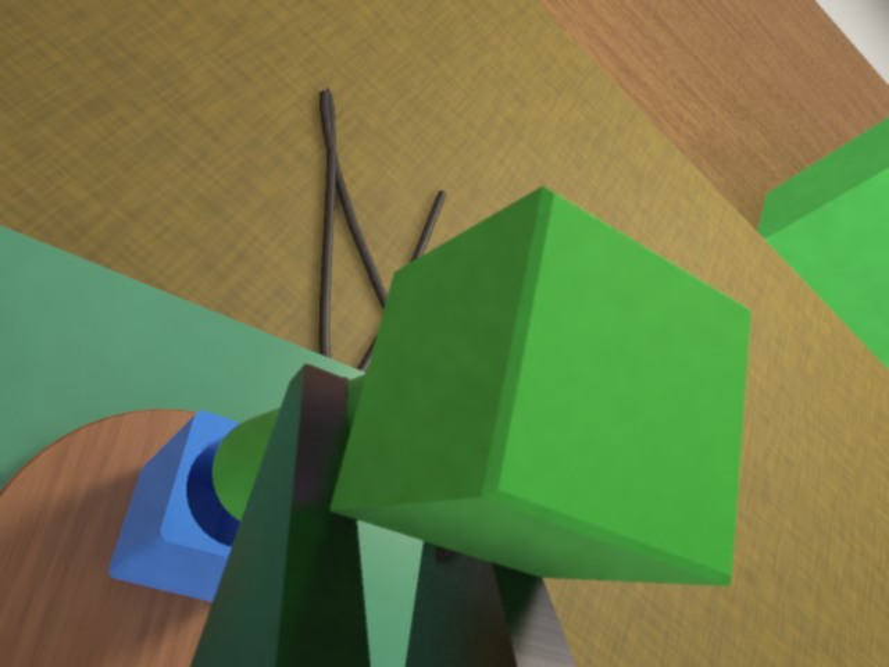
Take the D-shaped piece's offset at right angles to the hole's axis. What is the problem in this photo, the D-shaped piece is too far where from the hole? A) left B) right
A
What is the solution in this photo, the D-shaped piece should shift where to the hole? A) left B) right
B
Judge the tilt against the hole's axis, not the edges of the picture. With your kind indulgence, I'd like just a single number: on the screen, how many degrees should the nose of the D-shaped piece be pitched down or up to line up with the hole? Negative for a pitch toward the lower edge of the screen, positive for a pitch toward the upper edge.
-12°
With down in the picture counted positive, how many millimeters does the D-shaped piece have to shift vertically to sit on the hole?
-2 mm
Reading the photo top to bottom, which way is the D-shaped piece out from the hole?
Toward the bottom
